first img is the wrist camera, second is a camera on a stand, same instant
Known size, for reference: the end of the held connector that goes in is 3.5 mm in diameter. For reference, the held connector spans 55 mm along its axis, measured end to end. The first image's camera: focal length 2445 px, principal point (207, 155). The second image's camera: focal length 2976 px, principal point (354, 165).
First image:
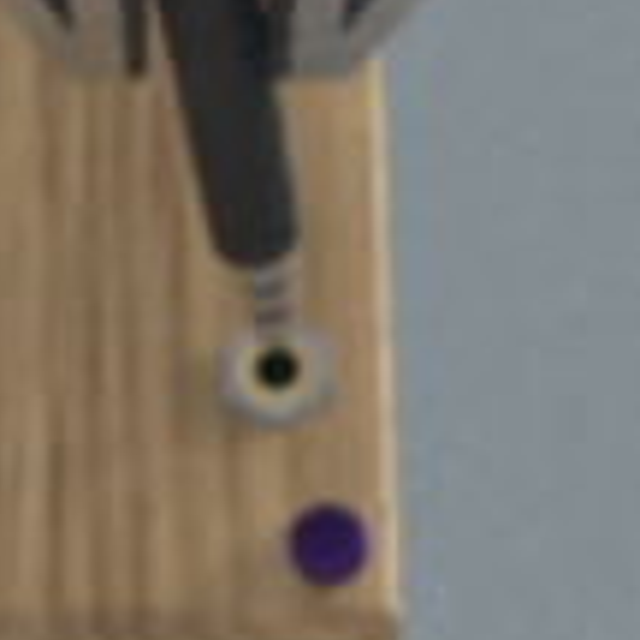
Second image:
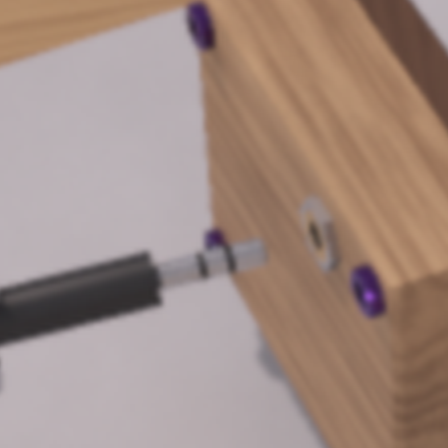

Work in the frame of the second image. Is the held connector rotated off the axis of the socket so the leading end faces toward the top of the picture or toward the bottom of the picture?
Down
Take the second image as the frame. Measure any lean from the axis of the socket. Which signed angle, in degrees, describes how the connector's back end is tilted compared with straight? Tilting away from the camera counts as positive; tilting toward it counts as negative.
+9°
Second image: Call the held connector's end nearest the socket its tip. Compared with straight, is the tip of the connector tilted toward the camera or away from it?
The tip is tilted 9° toward the camera.
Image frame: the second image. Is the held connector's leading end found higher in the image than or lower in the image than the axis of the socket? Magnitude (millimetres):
0 mm
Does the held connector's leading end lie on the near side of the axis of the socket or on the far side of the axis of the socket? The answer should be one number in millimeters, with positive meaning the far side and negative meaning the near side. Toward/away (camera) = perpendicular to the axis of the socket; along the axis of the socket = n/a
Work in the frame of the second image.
0
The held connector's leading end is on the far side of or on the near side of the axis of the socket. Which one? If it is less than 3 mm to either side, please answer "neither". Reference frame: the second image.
neither
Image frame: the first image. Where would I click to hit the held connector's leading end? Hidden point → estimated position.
(275, 333)
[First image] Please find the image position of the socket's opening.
(276, 369)
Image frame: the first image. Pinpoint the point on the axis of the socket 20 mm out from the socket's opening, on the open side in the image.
(266, 260)
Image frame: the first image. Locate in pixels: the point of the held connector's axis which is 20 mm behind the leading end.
(245, 183)
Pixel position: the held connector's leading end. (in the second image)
(266, 250)
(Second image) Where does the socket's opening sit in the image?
(315, 235)
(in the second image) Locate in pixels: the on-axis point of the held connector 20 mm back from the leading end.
(108, 290)
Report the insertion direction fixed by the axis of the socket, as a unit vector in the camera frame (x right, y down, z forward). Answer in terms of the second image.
[0.91, -0.29, 0.28]
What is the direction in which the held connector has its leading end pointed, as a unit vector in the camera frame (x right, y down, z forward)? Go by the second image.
[0.96, -0.24, 0.12]
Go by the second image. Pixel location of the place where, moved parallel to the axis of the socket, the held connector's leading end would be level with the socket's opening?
(315, 234)
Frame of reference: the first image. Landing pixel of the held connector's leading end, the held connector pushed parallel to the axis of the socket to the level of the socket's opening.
(278, 367)
